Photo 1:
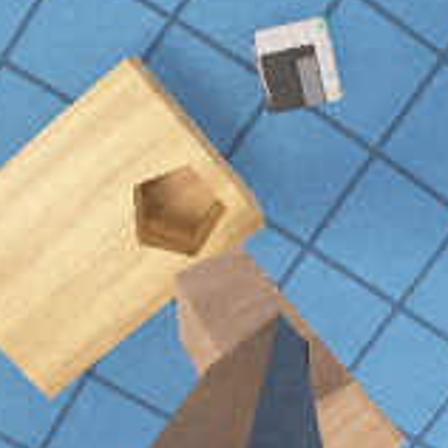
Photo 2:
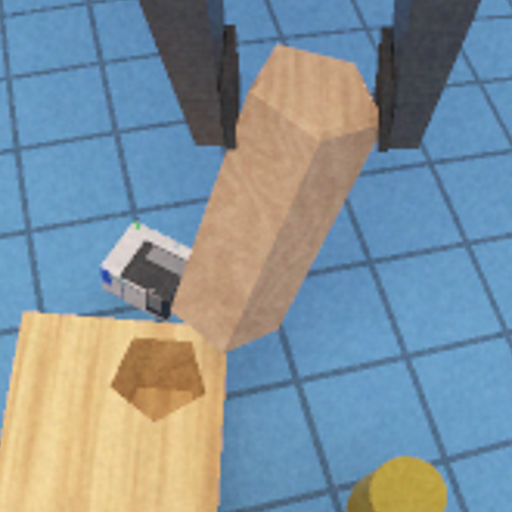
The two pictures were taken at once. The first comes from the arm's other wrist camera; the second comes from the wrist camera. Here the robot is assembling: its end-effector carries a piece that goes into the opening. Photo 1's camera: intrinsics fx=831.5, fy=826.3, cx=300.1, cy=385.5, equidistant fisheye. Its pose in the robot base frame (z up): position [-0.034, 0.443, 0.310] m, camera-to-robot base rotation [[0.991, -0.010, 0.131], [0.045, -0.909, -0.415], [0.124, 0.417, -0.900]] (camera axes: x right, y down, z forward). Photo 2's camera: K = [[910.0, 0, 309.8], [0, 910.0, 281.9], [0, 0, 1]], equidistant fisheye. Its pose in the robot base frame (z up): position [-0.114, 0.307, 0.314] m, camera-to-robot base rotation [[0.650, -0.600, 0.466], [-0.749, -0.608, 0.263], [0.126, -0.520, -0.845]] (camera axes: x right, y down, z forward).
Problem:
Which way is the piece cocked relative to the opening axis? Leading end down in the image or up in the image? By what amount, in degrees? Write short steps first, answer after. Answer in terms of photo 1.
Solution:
Leading end at (222, 296)
20 mm back along its center line: (244, 329)
If it were straight, that would be at (225, 324)
The difference has a component of 6.7 px down in the image
At about 4.18 px/mm, that's 6.7 / 4.18 = 1.6 mm
Its rear end leans asin(1.6 / 20) = 5° that way, so its leading end points up in the image
=> 5° up
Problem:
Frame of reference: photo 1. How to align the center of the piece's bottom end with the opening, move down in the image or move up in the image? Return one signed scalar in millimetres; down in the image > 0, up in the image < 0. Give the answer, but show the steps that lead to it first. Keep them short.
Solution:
Leading end at (222, 296), opening at (176, 212)
Gap along the axis ≈ 39.6 mm
Pushed straight in, it lands at (217, 253)
Its miss has a component of 43.0 px down in the image
Scale that way ≈ 3.36 px/mm
Offset = 43.0 / 3.36 = 12.8 mm
=> -12.8
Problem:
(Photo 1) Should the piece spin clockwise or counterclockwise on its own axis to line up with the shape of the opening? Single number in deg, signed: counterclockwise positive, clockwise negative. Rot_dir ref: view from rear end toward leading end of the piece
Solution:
-1
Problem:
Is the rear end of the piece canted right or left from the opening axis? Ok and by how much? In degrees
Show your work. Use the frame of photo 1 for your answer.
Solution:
Leading end at (222, 296)
20 mm back along its center line: (244, 329)
If it were straight, that would be at (225, 324)
The difference has a component of 19.2 px right
At about 4.5 px/mm, that's 19.2 / 4.5 = 4.3 mm
Its rear end leans asin(4.3 / 20) = 12° that way, so its leading end points left
=> 12° right
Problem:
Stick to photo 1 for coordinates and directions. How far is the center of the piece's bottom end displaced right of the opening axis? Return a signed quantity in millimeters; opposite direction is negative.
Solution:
11.3
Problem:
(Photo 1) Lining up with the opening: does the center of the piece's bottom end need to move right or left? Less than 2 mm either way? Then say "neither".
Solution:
Left
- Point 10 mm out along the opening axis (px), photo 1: (175, 220)
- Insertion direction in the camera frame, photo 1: [-0.12, -0.42, 0.90]
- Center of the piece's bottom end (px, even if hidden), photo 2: (224, 308)
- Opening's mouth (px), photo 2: (158, 375)
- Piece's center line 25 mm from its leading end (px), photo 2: (251, 245)
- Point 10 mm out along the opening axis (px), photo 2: (158, 360)
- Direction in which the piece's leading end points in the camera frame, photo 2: [-0.32, 0.59, 0.74]
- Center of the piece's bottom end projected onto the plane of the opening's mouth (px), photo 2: (218, 376)
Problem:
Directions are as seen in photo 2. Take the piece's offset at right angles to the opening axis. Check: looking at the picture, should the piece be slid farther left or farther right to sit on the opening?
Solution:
Farther left
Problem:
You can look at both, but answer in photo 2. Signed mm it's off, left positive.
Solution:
-17.1 mm
